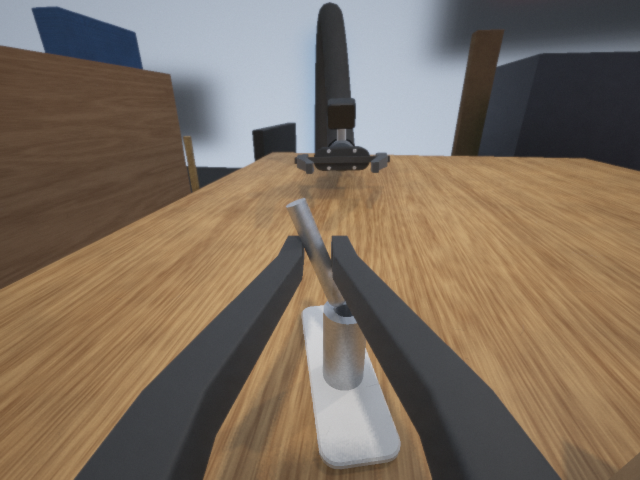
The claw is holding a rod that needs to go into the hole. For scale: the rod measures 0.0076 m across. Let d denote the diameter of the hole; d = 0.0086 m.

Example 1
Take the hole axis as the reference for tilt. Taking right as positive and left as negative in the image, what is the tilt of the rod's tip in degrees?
21.8°
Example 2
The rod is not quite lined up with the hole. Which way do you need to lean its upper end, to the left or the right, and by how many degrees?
To the right, 21.8°
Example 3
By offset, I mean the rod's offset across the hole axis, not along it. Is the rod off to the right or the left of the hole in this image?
The left
